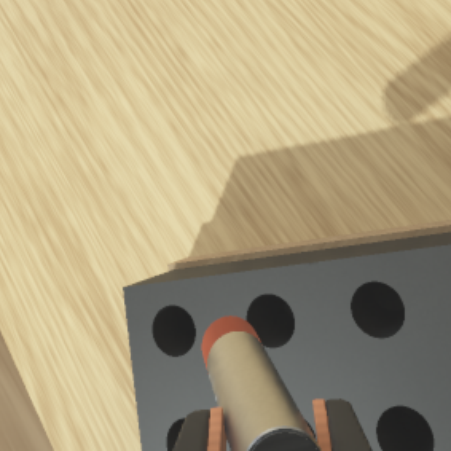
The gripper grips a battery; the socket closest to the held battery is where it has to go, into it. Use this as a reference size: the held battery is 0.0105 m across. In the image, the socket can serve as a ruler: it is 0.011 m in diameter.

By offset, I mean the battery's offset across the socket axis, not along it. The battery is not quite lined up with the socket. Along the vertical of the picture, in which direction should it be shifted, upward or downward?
Downward
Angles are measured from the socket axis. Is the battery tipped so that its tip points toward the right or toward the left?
Its tip points toward the left.
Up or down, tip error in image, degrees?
Up 5°
